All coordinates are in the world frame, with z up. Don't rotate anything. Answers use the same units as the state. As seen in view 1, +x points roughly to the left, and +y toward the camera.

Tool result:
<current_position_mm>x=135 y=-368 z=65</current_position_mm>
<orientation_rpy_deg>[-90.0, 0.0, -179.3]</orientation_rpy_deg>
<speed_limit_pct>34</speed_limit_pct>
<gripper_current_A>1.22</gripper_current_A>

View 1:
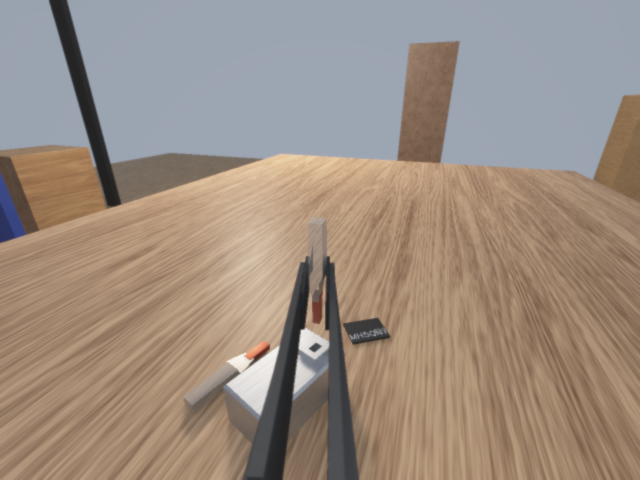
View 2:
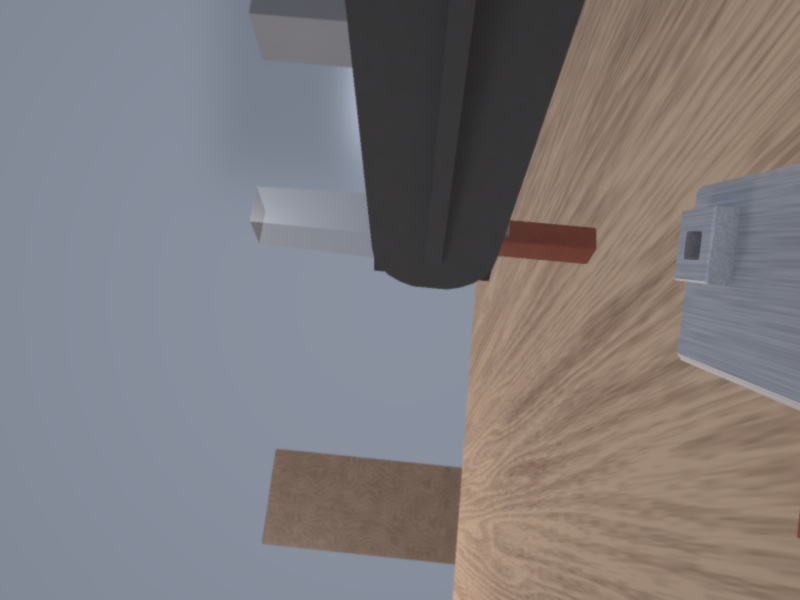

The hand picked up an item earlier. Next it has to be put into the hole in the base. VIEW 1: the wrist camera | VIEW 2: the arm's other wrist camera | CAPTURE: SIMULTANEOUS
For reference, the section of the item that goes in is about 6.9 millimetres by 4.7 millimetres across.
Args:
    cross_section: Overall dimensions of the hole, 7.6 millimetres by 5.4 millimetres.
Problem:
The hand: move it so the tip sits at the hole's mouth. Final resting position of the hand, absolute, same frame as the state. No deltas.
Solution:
x=136 y=-364 z=48
